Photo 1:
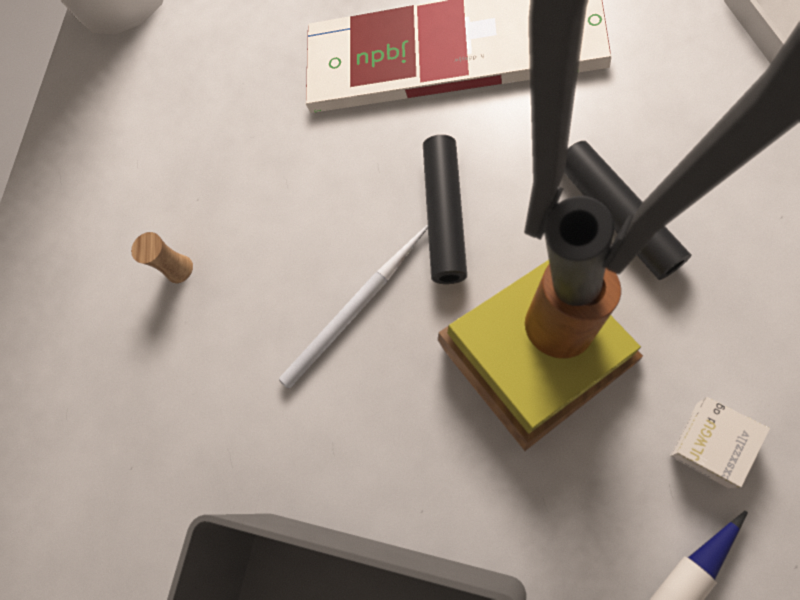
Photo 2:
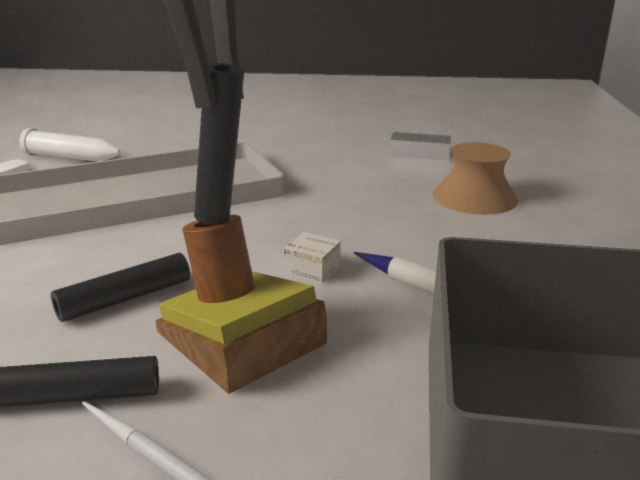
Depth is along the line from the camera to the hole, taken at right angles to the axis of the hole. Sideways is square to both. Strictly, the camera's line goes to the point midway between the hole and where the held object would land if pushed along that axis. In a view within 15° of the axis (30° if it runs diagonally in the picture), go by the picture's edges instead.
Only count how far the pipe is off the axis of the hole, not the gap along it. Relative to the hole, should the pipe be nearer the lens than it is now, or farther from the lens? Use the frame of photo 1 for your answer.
Farther
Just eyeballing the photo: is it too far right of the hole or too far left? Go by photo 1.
It's too far left.
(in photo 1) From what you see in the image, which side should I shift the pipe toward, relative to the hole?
The right
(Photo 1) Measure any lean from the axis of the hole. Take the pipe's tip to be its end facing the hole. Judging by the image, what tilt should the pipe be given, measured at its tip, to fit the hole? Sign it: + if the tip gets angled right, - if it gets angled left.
-5°
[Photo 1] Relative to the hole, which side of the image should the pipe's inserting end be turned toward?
Left
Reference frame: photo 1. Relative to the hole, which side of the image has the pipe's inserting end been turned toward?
Right
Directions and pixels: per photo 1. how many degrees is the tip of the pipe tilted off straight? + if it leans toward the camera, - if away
-23°
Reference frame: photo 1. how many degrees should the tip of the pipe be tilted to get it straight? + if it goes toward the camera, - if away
+23°
